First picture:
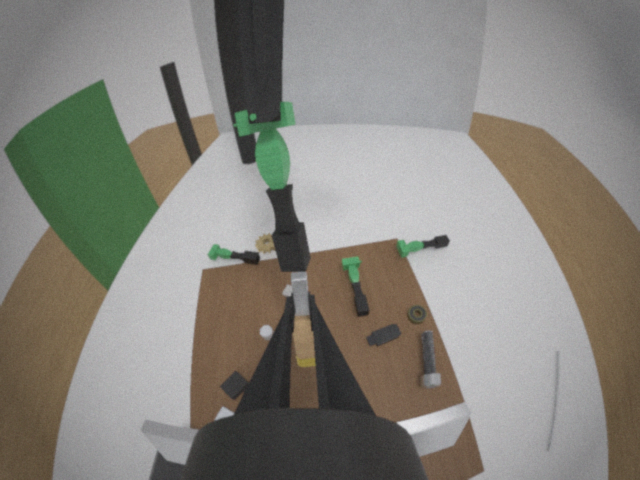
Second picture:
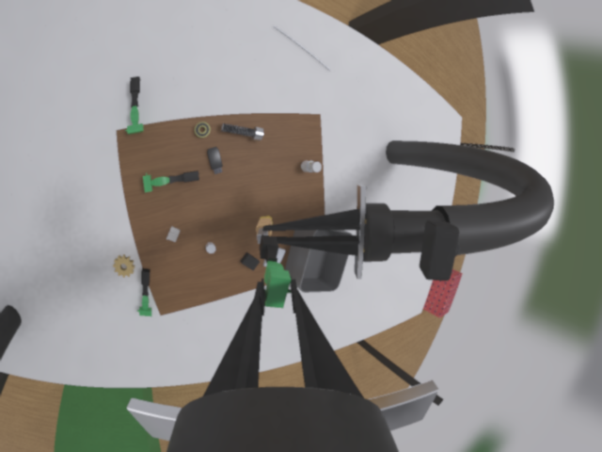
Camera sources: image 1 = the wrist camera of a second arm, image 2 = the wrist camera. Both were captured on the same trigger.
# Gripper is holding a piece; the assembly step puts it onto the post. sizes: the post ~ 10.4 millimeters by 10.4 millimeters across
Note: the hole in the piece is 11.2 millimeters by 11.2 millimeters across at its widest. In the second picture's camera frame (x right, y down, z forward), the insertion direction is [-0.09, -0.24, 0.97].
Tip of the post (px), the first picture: [298, 275]
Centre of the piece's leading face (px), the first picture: [296, 264]
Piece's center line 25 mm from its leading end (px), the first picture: [288, 228]
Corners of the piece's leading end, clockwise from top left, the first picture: [287, 257], [311, 257], [305, 272], [280, 272]
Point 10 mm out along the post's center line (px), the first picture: [297, 261]
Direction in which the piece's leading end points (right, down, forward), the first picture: [0.14, 0.87, 0.47]
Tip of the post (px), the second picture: [262, 239]
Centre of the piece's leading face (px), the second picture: [267, 242]
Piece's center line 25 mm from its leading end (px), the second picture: [269, 252]
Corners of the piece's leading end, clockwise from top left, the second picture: [261, 234], [276, 236], [273, 250], [258, 248]
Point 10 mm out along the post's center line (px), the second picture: [261, 241]
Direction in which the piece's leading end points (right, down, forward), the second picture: [-0.20, -0.33, 0.92]
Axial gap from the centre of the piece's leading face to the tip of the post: 11.4 mm
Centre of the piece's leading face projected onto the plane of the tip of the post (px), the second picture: [268, 239]
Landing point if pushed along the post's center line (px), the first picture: [297, 280]

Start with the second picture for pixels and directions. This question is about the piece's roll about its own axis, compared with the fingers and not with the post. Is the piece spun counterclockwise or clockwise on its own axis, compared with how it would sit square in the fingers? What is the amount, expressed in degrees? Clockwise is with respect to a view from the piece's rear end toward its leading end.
17 degrees clockwise

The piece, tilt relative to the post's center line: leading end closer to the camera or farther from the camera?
Closer

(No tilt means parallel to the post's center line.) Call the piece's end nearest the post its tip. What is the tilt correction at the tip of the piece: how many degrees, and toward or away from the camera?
4° away from the camera

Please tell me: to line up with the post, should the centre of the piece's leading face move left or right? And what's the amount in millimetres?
6.6 mm left

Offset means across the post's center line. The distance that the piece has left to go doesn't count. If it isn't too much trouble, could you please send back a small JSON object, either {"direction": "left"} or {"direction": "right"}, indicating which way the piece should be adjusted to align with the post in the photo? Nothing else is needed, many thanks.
{"direction": "left"}

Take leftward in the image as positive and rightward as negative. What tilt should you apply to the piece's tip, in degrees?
-8°

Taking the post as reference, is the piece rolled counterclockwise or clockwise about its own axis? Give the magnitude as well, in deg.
17 degrees clockwise

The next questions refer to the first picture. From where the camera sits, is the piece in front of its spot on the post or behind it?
in front
